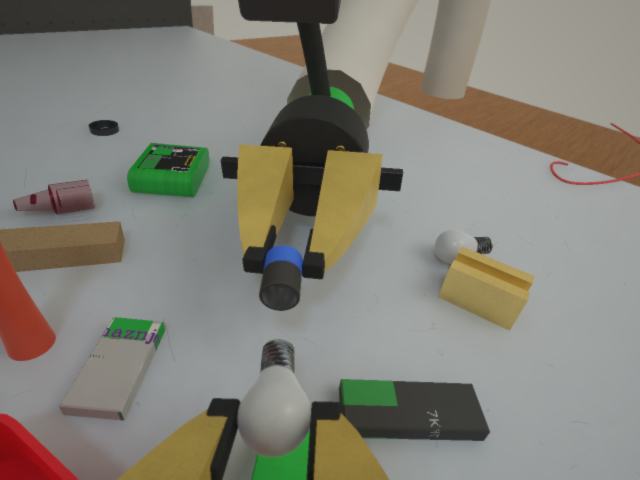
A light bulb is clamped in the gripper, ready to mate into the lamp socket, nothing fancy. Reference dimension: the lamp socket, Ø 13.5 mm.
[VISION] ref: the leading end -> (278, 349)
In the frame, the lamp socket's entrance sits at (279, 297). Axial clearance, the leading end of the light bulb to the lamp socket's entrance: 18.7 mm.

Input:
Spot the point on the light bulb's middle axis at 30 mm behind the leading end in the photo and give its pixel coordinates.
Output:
(274, 428)
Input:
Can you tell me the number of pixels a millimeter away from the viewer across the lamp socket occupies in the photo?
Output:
1.8
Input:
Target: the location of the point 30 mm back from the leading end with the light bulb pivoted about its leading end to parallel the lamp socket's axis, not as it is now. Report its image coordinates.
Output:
(269, 431)
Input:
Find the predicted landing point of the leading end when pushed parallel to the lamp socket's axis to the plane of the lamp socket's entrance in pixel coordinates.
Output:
(282, 310)
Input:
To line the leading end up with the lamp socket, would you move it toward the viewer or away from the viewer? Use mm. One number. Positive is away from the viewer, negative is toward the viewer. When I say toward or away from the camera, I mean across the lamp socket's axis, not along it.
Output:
-7.2
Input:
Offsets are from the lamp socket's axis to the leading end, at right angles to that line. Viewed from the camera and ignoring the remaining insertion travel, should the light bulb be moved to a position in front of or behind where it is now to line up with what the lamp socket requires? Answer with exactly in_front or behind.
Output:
in_front
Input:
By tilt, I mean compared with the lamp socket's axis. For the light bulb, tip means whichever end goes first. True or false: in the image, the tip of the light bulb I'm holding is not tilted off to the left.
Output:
False
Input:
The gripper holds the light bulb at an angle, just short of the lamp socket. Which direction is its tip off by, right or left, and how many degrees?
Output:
Left, 3 degrees
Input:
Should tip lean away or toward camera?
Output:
toward
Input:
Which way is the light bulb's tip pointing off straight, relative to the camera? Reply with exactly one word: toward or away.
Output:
away
